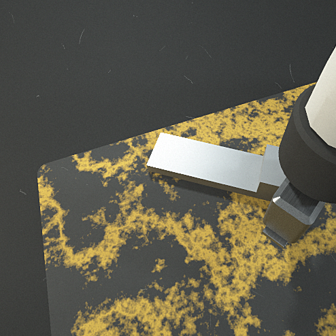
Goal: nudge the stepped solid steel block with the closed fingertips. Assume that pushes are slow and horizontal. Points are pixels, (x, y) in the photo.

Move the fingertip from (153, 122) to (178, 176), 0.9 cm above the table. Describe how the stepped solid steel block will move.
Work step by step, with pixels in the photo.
In the photo, it goes mostly down.
The center of mass is at (233, 168).
The push's line passes left of the center of mass.
Pushing down, left of the center of mass, turns it counterclockwise.
Answer: It slides, and turns counterclockwise by about 25° (seen from above).
